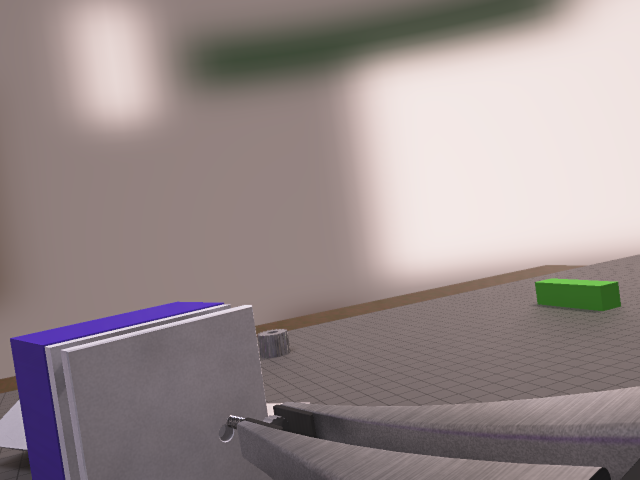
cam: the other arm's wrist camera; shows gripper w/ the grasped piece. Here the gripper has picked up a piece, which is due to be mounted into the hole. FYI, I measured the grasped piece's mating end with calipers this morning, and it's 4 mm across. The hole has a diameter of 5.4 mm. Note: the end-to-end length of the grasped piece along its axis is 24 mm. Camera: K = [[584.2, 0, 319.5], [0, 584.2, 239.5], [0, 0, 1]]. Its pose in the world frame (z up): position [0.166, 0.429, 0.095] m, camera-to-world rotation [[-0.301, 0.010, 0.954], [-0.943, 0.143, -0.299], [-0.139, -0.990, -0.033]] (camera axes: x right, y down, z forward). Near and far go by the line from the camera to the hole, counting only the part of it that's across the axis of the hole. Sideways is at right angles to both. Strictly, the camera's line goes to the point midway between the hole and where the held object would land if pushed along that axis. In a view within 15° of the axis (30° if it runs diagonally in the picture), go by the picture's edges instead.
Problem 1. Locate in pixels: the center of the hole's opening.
[226, 432]
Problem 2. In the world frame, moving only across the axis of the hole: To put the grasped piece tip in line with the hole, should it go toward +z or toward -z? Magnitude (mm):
4.4 mm -z
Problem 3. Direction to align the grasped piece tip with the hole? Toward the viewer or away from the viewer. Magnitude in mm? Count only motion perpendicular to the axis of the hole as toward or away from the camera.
2.3 mm away
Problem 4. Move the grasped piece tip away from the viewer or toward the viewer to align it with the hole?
Away
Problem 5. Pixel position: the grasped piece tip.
[230, 421]
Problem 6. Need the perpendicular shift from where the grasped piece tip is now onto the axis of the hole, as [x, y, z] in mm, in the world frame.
[0.0, 0.1, -4.4]
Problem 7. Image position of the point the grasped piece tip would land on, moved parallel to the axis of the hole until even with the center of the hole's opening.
[224, 419]
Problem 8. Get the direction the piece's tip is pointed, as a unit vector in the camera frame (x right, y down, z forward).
[-0.70, 0.07, 0.71]
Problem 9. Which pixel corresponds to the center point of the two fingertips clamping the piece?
[262, 427]
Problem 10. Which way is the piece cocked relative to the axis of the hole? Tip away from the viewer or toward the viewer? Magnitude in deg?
Unclear from this view: probably between 21 deg toward and 11 deg away. A closer look or another angle would help.
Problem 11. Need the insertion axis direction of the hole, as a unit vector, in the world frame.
[0.91, 0.41, 0.00]
